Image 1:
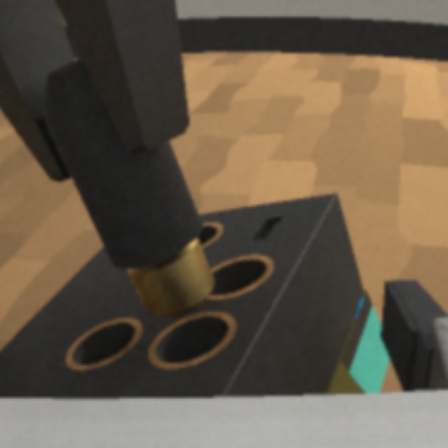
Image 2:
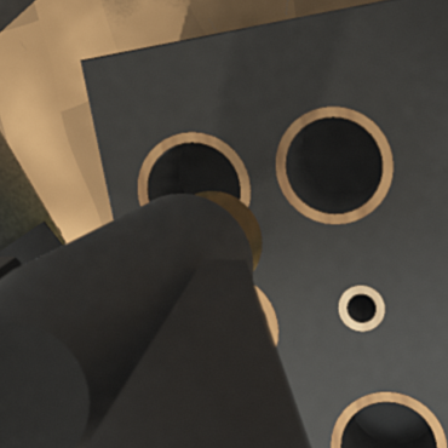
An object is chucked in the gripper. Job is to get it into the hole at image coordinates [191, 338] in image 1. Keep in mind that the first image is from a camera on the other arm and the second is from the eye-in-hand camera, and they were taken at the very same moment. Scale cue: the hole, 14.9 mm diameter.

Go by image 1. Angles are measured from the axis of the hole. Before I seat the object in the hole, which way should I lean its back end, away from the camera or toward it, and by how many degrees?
Away from the camera, by 2 degrees.
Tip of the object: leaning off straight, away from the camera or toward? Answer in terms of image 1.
Away
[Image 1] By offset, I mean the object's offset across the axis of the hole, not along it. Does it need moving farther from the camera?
No.
